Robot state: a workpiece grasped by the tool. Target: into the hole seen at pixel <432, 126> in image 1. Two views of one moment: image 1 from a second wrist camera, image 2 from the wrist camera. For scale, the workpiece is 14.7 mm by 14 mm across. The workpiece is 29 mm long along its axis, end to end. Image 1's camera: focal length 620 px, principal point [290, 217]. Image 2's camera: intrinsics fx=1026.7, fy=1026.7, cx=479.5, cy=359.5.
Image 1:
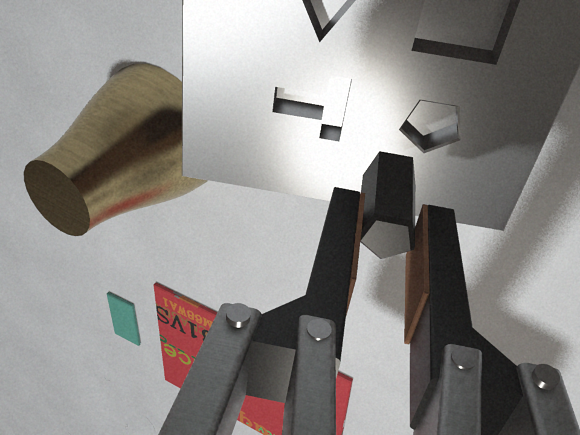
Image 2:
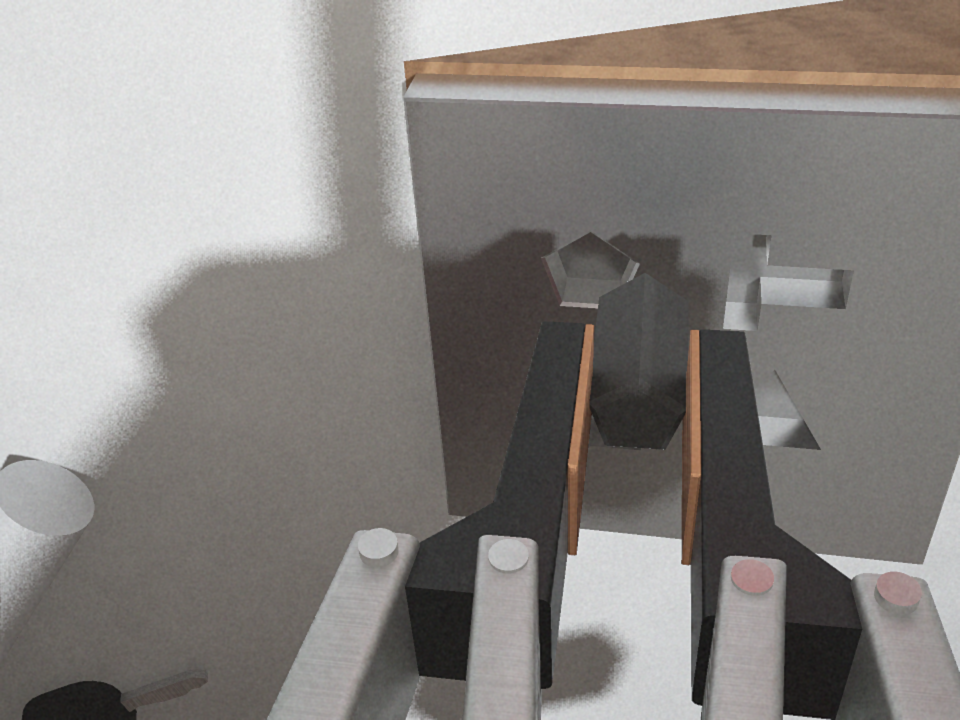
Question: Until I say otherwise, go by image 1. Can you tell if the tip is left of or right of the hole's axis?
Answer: left

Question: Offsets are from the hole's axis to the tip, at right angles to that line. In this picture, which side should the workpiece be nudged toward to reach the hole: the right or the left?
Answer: It should be nudged toward the right.

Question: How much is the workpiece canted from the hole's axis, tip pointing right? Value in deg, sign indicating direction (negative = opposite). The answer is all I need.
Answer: 2

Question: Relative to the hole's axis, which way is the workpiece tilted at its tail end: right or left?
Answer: left

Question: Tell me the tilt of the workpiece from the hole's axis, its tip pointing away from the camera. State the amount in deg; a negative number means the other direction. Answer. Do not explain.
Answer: 1

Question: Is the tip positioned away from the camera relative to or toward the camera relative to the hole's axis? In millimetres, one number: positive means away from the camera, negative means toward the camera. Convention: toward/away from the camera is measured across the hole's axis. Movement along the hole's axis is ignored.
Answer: 3

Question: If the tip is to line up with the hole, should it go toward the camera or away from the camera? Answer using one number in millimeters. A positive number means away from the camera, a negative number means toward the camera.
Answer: -3

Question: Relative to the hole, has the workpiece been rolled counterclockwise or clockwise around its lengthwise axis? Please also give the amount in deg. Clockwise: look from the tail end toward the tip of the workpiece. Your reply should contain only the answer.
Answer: 0°
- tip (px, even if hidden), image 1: [391, 170]
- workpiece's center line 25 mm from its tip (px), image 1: [387, 229]
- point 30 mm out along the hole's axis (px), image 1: [438, 189]
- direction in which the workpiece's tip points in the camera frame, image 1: [0.15, -0.63, 0.76]
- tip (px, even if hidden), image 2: [643, 306]
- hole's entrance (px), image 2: [589, 274]
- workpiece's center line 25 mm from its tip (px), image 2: [637, 405]
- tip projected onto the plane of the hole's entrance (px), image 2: [649, 251]
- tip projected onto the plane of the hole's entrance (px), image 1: [391, 136]

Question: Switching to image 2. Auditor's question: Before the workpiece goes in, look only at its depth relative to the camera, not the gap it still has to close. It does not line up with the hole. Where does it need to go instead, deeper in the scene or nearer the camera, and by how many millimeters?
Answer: Deeper in the scene, 7 mm

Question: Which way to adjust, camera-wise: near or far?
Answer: Far.
